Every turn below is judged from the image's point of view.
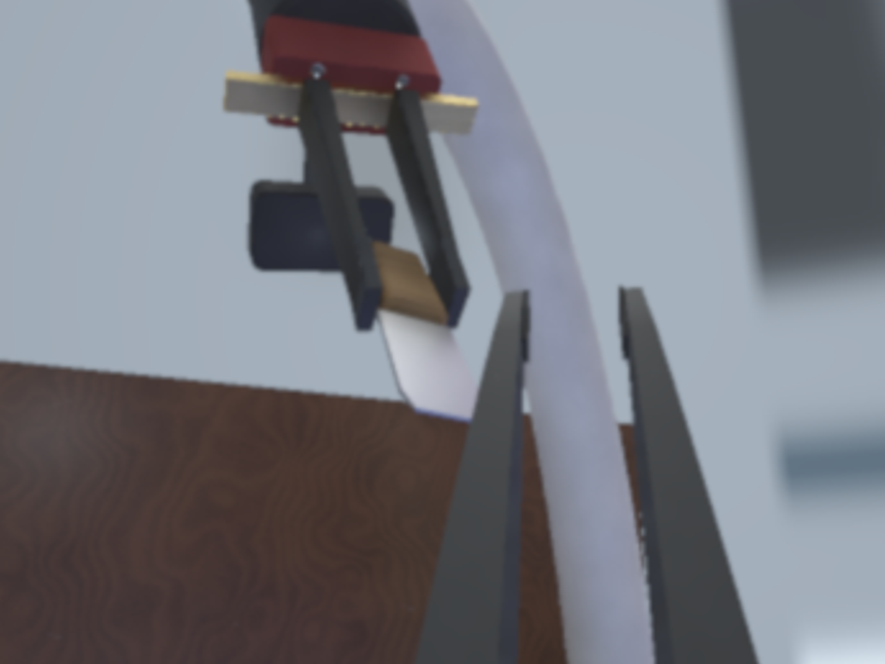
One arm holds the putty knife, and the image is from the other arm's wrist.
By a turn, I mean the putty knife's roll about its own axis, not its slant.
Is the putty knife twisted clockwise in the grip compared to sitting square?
yes
